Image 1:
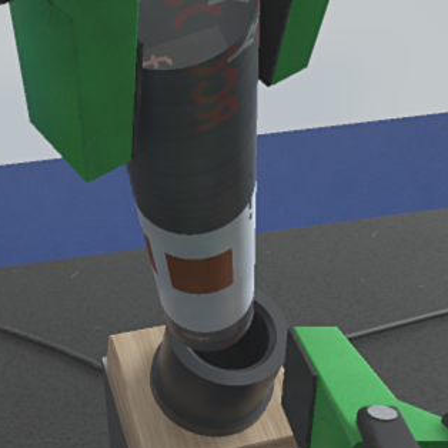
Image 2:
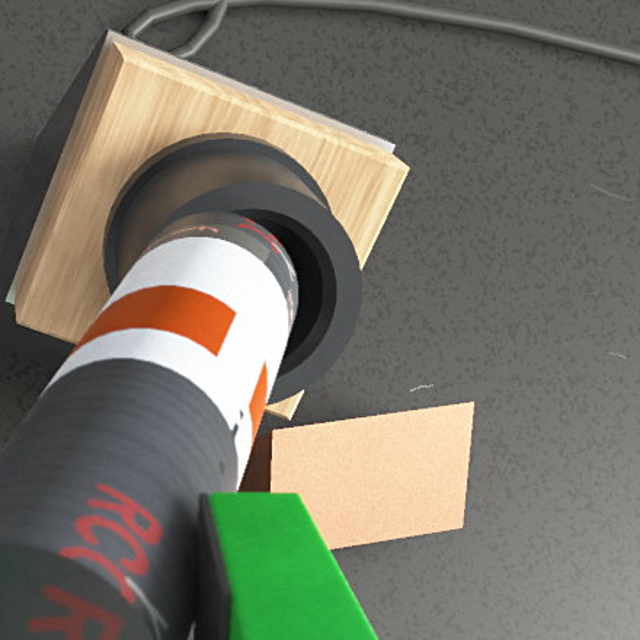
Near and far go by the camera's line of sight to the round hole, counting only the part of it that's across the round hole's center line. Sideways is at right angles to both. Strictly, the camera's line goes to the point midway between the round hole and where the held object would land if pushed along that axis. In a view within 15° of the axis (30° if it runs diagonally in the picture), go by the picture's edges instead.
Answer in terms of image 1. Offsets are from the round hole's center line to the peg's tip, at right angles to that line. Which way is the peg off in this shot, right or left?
It's off to the left.
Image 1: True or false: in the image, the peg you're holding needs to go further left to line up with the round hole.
False
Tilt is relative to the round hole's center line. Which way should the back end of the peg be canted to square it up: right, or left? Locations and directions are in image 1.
It should be canted right.
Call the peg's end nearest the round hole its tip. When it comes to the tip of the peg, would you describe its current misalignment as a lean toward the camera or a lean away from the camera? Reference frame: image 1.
Away
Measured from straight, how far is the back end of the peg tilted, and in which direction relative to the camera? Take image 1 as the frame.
14°, toward the camera
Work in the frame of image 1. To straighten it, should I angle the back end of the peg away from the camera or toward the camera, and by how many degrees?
Away from the camera, 14 degrees
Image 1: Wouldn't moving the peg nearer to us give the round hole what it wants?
No
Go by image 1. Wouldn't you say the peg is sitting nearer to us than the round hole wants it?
Yes
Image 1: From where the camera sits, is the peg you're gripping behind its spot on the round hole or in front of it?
In front
